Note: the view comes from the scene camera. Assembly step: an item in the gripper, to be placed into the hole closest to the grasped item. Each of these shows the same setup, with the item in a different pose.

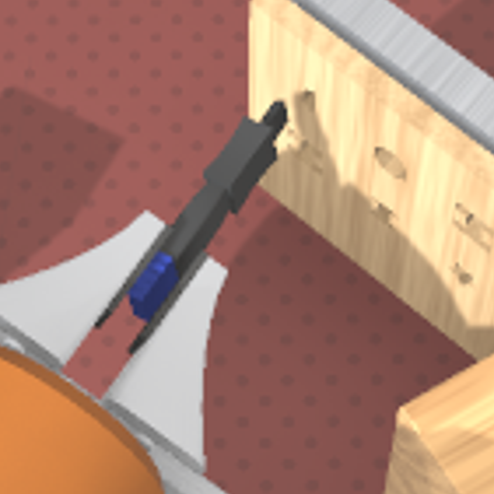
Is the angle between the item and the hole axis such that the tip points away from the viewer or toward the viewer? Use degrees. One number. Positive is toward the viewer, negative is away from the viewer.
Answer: -3
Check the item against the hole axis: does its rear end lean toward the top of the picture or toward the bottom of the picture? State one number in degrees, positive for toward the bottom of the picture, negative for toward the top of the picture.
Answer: +9
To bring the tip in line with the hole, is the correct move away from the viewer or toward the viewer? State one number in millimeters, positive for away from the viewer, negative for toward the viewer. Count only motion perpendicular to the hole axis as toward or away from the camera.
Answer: -2.2
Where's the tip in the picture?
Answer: [282, 108]

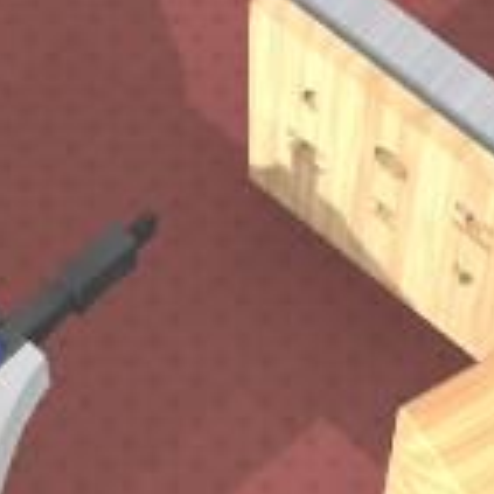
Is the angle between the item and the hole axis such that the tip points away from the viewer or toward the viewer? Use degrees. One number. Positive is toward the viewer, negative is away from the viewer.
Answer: -4
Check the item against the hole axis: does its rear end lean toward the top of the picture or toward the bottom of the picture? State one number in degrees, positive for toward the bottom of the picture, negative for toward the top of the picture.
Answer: -3
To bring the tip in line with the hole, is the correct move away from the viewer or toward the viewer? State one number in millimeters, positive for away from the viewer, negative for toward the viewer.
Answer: -2.1
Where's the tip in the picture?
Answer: [152, 220]

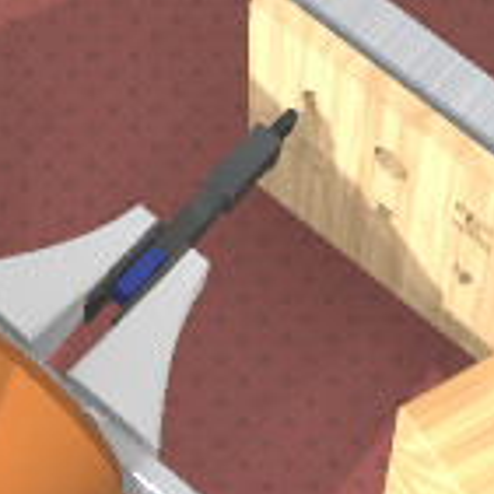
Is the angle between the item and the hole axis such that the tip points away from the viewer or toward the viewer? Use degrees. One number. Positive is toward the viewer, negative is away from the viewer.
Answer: -1
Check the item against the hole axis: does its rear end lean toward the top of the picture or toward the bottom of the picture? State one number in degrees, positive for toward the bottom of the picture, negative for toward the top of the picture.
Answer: +3
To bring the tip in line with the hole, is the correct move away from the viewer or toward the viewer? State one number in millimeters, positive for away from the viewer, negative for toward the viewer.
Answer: 0.0
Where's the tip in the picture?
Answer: [292, 116]
